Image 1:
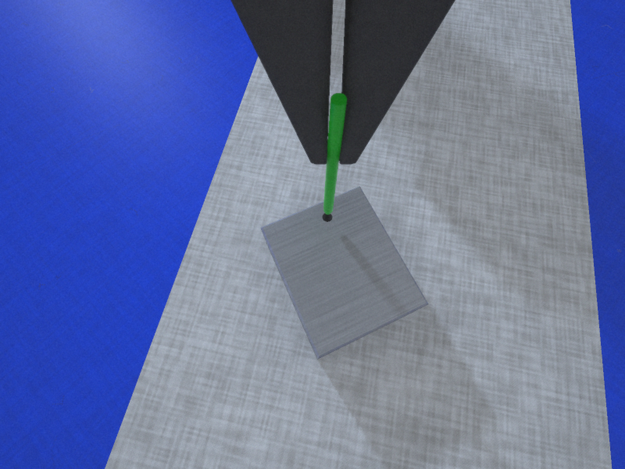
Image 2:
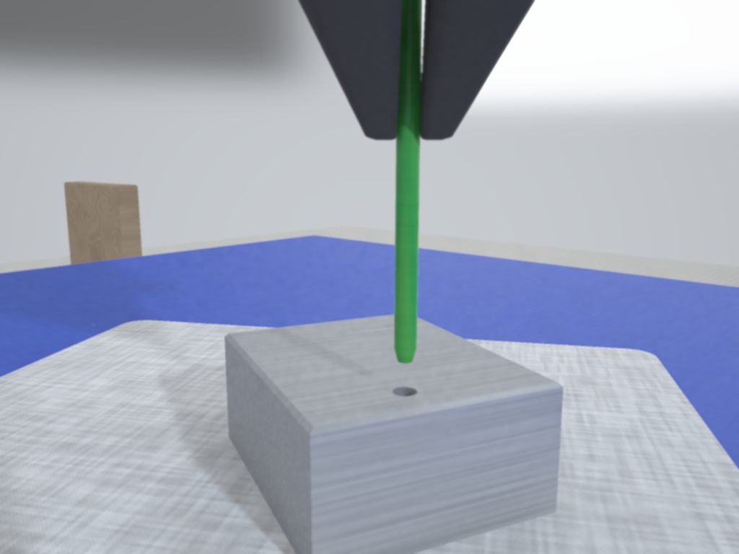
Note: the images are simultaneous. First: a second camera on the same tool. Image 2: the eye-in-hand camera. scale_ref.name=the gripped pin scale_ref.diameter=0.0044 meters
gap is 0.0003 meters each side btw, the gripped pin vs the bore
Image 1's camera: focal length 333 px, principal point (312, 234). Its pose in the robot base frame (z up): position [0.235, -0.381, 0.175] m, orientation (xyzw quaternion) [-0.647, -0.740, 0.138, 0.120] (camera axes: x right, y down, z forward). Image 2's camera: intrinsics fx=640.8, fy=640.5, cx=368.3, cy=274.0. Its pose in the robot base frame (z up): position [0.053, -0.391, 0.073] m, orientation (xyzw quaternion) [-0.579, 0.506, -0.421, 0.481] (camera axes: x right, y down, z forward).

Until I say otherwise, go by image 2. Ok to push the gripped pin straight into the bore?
Yes. It's lined up and straight, so slide it straight in.
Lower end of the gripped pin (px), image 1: (327, 211)
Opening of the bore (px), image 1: (327, 217)
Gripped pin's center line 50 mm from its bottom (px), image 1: (334, 146)
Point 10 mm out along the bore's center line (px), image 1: (328, 208)
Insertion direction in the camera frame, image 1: [0.00, 0.36, 0.93]
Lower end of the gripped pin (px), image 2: (405, 361)
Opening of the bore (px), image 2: (404, 391)
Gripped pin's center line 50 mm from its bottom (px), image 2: (408, 89)
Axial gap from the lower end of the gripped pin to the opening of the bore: 6 mm
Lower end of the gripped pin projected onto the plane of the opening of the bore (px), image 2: (404, 391)
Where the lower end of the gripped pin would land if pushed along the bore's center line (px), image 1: (327, 217)
